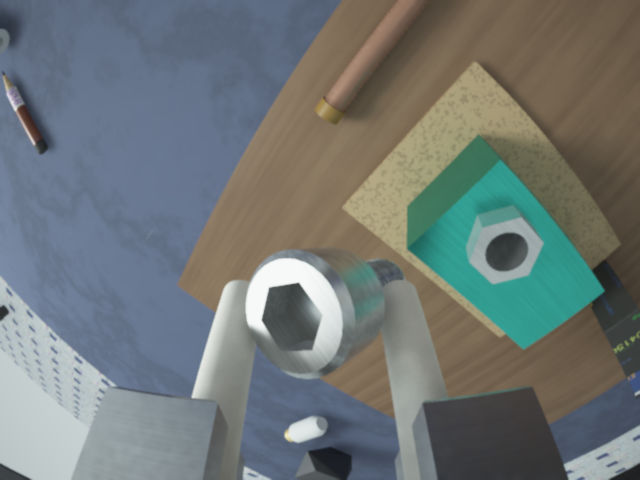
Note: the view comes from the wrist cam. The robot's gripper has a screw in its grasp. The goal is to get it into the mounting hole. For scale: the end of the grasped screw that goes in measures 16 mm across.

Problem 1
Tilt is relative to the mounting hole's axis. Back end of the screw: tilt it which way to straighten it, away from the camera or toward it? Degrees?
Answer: Away from the camera, 31°

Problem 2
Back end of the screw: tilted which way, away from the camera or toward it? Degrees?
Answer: Toward the camera, 31°

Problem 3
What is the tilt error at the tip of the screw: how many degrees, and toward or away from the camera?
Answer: 31° away from the camera

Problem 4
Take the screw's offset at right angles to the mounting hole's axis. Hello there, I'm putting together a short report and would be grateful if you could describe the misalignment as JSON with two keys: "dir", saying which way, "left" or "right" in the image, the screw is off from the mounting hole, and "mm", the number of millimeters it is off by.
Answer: {"dir": "left", "mm": 42}

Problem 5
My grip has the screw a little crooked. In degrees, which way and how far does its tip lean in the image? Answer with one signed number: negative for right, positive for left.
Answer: -10°
